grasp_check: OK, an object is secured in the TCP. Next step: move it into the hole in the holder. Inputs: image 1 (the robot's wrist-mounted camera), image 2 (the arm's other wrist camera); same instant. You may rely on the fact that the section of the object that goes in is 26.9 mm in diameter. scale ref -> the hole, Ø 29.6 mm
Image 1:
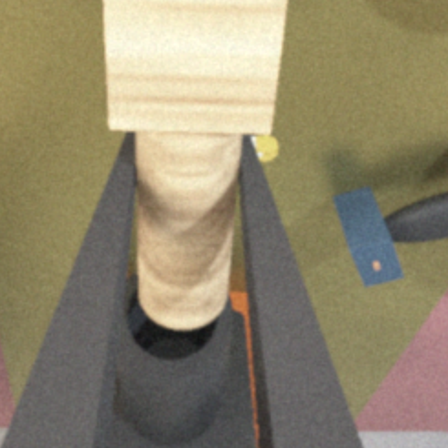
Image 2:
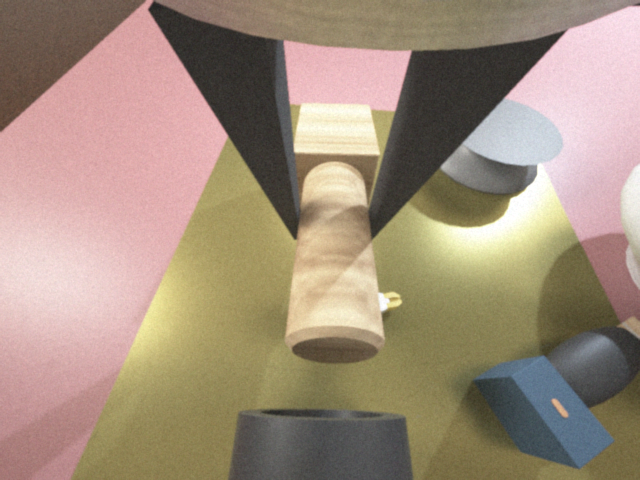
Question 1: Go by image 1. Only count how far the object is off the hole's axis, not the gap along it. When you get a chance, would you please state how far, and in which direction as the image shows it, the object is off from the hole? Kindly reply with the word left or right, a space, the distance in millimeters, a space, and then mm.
right 3 mm
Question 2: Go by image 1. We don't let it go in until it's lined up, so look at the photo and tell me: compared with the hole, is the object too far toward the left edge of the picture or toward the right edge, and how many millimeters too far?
Toward the right edge, 3 mm
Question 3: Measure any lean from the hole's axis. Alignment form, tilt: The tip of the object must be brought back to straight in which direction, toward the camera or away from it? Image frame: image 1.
The tip must be brought back 9° away from the camera.
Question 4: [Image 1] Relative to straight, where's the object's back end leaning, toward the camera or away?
It's leaning away from the camera.
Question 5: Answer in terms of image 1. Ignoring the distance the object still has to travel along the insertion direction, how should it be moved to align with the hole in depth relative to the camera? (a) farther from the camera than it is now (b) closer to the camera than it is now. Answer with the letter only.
a
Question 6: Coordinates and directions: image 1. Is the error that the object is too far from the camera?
No
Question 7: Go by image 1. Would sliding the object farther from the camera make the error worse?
No
